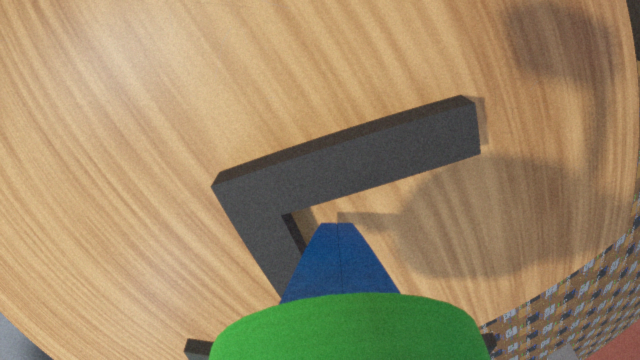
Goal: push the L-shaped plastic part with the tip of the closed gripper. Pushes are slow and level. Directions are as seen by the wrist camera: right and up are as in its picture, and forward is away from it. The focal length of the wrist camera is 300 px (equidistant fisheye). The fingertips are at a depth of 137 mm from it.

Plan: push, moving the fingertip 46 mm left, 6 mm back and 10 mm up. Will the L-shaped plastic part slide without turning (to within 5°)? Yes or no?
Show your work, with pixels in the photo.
The push goes from (336, 226) to (233, 206).
In the photo, it goes mostly left.
The center of mass is at (320, 212).
The push's line passes below the center of mass.
Pushing left, below the center of mass, turns it clockwise.
Answer: No
